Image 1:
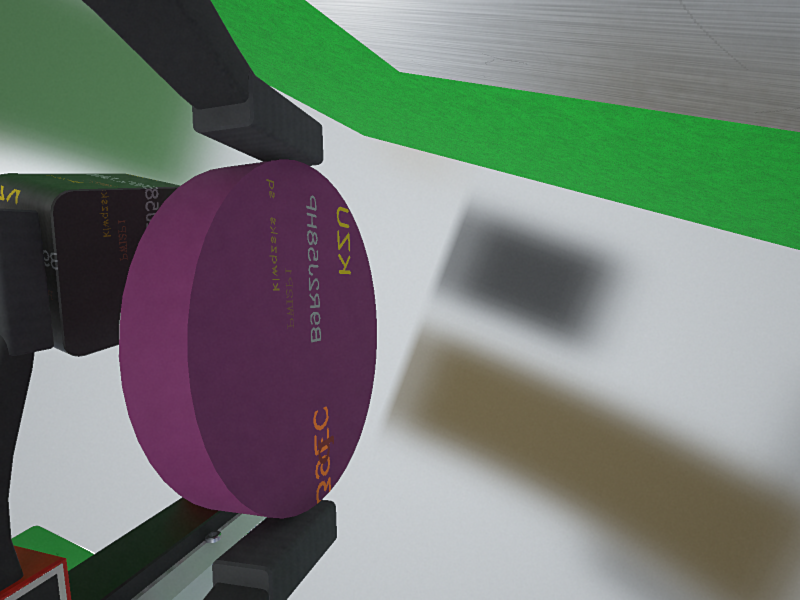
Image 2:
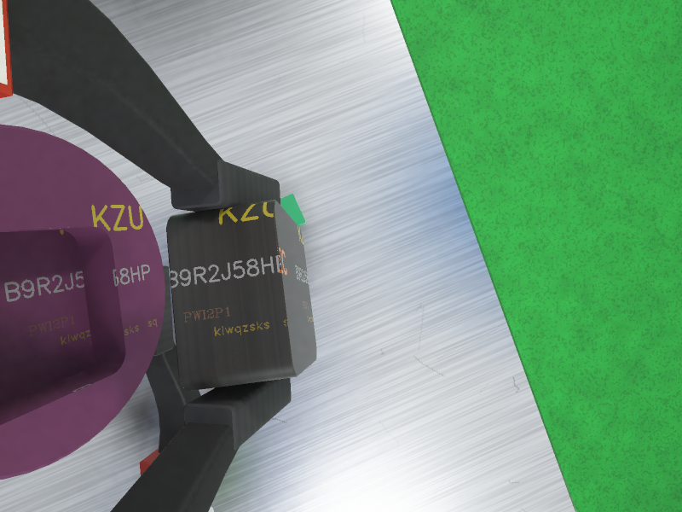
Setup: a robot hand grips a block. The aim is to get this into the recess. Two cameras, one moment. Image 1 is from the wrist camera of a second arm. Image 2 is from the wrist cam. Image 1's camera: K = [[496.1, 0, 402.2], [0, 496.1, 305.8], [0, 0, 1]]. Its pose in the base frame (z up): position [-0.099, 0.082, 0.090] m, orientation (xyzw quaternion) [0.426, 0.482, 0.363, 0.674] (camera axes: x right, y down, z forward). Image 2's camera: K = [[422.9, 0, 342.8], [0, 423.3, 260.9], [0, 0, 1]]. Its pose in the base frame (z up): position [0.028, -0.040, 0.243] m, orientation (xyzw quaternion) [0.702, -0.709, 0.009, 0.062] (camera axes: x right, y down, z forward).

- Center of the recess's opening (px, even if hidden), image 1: [246, 339]
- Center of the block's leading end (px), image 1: [138, 266]
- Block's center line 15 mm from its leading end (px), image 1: [100, 254]
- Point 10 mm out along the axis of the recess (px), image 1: [213, 339]
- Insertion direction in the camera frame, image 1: [0.94, -0.02, -0.33]
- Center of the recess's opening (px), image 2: [50, 314]
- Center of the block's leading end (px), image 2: [207, 302]
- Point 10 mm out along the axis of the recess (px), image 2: [80, 314]
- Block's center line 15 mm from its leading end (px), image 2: [261, 294]
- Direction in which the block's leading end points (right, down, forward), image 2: [-0.99, 0.14, 0.05]
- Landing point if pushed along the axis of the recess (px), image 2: [113, 304]
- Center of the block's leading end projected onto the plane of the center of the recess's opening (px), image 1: [239, 260]
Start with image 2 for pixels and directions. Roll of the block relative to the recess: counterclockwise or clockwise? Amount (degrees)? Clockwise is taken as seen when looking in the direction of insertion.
12° clockwise
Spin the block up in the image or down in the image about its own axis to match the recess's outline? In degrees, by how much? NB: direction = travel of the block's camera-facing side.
12° down
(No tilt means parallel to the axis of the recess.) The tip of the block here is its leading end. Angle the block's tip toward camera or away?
away
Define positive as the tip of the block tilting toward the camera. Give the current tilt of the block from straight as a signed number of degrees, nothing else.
14
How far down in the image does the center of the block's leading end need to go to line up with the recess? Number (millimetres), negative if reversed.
3
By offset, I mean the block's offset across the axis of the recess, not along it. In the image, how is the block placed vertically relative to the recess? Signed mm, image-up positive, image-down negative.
+3 mm
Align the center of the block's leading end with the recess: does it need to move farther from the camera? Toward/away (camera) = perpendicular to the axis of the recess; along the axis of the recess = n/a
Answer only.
No
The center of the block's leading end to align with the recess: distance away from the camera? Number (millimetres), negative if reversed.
-19
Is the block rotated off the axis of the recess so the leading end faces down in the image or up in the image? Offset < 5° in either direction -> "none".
Down
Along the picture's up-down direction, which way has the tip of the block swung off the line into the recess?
Downward
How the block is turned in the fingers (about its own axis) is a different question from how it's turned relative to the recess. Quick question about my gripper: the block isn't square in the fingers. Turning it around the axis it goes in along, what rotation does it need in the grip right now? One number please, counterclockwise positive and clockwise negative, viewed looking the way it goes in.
8°
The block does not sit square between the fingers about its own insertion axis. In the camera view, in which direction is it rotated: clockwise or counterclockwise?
Clockwise
